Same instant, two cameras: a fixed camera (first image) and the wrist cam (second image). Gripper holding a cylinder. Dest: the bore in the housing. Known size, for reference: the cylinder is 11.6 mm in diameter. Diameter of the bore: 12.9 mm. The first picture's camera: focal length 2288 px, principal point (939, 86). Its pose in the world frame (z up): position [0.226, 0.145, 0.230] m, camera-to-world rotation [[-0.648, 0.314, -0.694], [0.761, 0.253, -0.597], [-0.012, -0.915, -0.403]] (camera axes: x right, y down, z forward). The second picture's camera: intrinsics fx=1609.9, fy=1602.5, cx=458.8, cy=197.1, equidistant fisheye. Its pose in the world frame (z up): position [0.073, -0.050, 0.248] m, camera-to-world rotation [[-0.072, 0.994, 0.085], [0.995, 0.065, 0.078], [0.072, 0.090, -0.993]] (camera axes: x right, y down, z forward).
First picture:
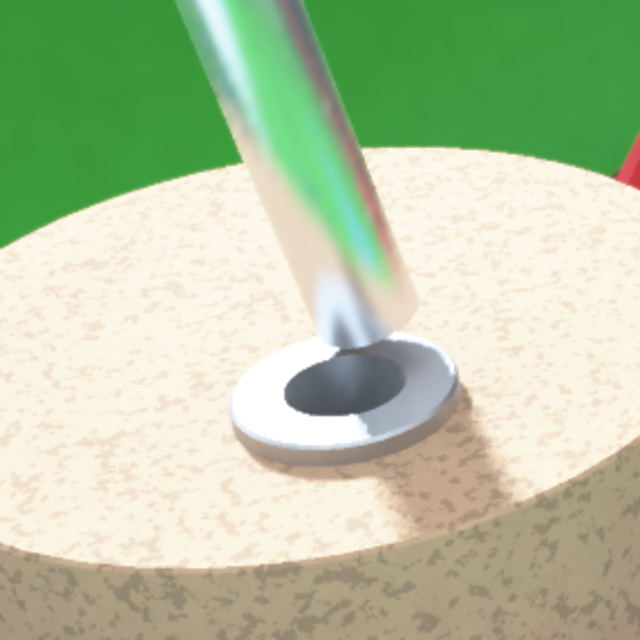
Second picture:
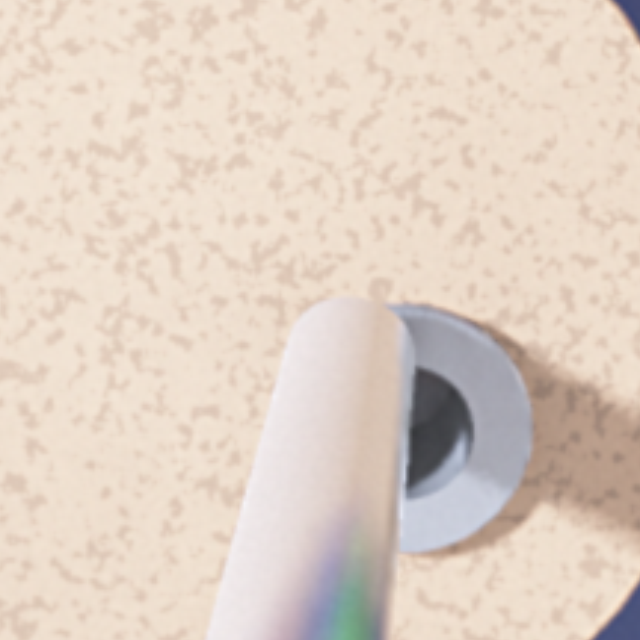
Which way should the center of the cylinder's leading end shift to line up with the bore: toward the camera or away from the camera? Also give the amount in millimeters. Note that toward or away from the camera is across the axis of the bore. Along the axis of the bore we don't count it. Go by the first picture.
toward, 8.7 mm
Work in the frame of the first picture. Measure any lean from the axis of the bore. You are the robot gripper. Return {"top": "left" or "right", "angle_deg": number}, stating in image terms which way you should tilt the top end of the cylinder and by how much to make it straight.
{"top": "right", "angle_deg": 12}
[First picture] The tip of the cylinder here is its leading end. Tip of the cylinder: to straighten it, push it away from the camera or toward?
Toward
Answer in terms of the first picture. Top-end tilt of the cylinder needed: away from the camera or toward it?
The top end needs tilting 4° away from the camera.
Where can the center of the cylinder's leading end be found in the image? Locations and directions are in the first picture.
(368, 315)
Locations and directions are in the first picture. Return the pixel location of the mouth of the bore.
(344, 385)
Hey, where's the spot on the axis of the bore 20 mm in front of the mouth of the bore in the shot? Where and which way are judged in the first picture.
(322, 218)
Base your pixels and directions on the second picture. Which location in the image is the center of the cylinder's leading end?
(350, 356)
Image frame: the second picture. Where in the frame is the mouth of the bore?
(404, 433)
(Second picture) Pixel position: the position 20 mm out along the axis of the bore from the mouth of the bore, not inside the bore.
(414, 491)
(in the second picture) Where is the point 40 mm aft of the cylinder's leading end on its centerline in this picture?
(309, 586)
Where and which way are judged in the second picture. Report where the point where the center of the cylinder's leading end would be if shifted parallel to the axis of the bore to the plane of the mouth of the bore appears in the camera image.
(350, 349)
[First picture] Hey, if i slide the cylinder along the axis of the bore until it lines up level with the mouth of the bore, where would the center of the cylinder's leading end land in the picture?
(371, 341)
